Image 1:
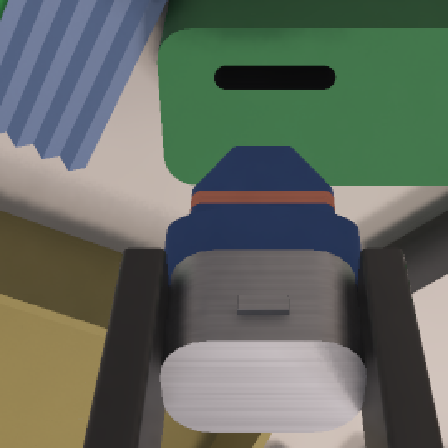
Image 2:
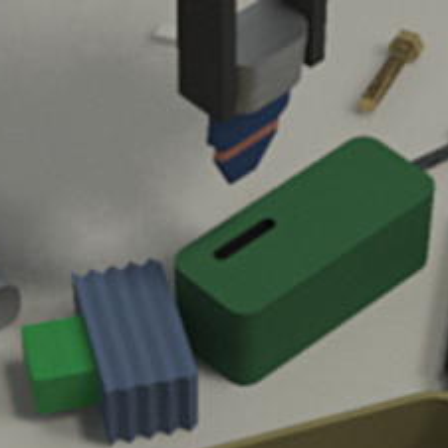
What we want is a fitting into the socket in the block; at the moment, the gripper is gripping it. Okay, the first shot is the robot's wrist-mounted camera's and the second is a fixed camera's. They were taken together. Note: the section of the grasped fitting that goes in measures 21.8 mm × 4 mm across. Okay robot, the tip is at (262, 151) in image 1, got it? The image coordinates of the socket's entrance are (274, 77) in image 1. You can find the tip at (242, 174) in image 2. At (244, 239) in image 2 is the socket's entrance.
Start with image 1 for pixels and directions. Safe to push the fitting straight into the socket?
No. Tilt the fitting's back end 6 degrees to the near side, pivoting on its tip. Move the fitting 0.2 cm right and 0.1 cm to the near side. Then slide it straight in.
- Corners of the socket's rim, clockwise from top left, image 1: (214, 65), (335, 65), (334, 89), (215, 89)
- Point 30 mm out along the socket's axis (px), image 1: (276, 155)
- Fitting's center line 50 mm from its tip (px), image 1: (263, 376)
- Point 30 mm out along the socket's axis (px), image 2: (245, 159)
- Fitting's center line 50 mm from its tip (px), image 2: (257, 38)
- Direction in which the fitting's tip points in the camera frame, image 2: [-0.01, 0.57, 0.82]
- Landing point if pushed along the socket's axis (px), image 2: (241, 244)
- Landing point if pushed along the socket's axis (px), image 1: (262, 83)
